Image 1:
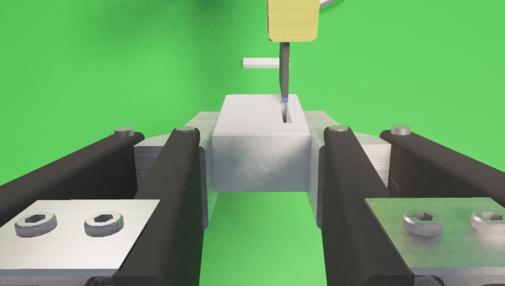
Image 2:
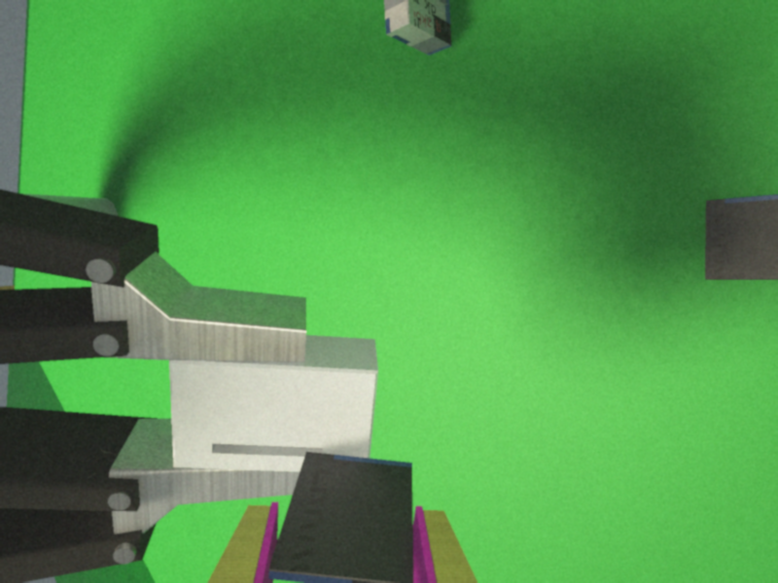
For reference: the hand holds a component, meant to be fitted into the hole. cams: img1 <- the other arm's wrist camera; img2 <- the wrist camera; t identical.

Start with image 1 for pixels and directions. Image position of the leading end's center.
(283, 91)
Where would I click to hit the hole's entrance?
(285, 111)
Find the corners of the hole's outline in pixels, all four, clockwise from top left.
(279, 101), (286, 101), (292, 123), (283, 123)
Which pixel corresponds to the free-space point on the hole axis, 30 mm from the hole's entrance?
(286, 12)
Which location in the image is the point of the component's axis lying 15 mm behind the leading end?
(284, 50)
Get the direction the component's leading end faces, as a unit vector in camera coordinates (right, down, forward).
[0.01, 0.89, 0.45]
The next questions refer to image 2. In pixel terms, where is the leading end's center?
(358, 460)
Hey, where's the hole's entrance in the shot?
(267, 450)
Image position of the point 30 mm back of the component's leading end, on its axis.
(342, 572)
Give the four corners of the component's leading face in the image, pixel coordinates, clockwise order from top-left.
(306, 450), (412, 461), (411, 469), (306, 458)
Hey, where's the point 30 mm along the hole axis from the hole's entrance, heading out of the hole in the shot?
(237, 560)
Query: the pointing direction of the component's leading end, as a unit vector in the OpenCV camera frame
[0.04, -0.30, 0.95]
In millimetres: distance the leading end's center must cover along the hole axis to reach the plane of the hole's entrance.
2 mm
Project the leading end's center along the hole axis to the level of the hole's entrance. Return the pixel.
(358, 455)
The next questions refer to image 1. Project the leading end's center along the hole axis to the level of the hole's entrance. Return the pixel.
(283, 95)
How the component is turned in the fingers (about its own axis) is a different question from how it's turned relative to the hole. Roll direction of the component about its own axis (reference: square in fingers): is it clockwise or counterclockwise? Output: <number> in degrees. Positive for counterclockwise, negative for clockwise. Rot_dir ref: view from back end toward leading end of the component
0
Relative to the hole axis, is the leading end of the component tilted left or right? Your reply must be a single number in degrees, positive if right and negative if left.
0
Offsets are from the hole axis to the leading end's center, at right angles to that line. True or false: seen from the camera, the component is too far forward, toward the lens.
False
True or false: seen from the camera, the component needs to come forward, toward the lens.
True
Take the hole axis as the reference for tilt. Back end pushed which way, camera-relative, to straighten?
Away from the camera.
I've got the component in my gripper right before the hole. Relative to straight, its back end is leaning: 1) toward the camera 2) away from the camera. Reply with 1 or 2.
1
